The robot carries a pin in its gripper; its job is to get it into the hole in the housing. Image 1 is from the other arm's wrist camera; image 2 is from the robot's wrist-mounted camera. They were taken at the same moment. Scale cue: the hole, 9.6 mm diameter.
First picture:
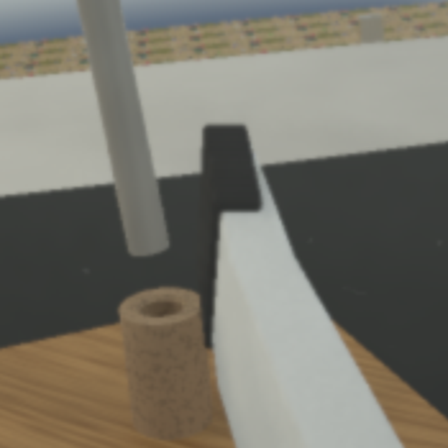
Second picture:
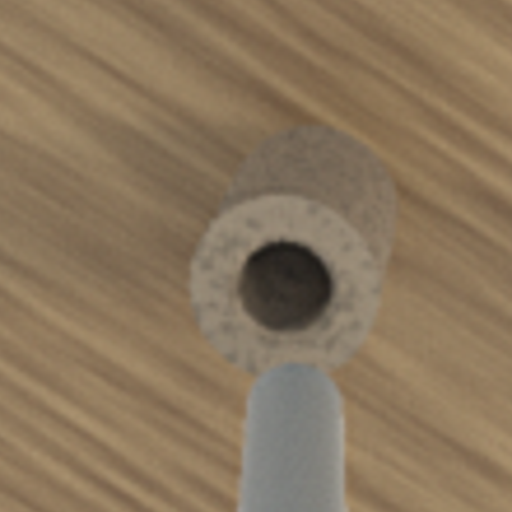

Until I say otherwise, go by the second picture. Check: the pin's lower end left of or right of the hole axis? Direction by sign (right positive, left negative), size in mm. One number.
+4.7
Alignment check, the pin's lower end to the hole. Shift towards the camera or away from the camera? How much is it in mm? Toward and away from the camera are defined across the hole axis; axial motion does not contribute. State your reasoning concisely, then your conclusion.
The second picture: tip at (294, 408), hole at (283, 290)
The first picture: tip at (149, 248), hole at (161, 305)
Let g be the gap along the axis, d the offset away from the second picture's camera, and s the offset to the right in the second picture
s ≈ 4.7 mm
In the second picture it looks 10.1 mm out along the axis: 0.32 g + 0.95 d - 0.04 s = 10.1
In the first picture it looks 13.4 mm out along the axis: 0.9 g + 0.39 d + 0.17 s = 13.4
Solving: g = 10.9 mm, d = 7.2 mm
=> 7.2 mm towards
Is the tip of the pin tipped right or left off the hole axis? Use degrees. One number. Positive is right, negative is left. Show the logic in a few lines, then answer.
Tip at (294, 408)
20 mm back along its center line: (292, 499)
If it were straight, that would be at (270, 489)
The difference has a component of 24.2 px right
At about 11.41 px/mm, that's 24.2 / 11.41 = 2.1 mm
Its back end leans asin(2.1 / 20) = 6° that way, so its tip points left
=> -6
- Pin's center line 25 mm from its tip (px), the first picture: (127, 143)
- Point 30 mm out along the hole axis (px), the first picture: (148, 179)
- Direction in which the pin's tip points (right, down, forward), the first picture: [0.20, 0.96, 0.20]
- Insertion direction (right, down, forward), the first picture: [0.11, 0.96, 0.26]
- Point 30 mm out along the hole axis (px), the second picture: (244, 396)
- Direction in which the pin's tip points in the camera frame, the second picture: [0.00, -0.53, 0.85]
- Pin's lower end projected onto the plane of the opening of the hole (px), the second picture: (306, 370)
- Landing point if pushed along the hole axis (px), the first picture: (153, 291)
